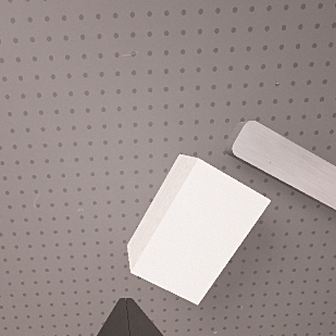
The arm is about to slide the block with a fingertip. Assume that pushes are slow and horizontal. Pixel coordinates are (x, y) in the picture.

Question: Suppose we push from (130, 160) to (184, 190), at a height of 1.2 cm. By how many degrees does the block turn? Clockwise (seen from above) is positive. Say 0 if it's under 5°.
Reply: 25
